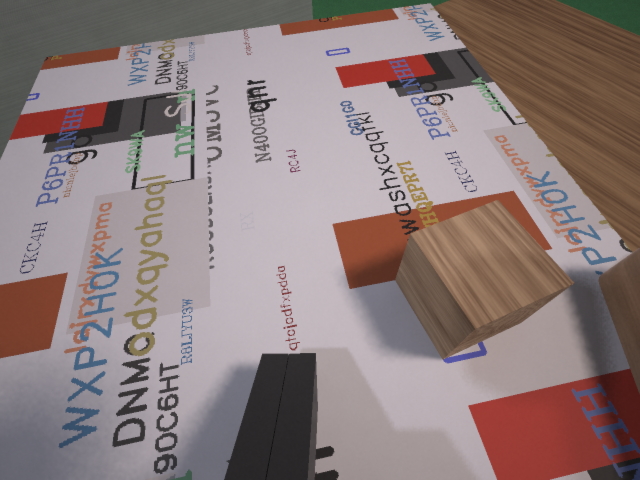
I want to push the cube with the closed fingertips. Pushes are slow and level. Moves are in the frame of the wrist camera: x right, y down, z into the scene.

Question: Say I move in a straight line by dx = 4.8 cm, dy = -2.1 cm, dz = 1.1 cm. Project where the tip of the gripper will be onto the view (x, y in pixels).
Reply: (437, 303)

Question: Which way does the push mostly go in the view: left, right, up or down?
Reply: right

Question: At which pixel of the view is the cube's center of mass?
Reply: (469, 281)

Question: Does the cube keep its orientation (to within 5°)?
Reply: Yes
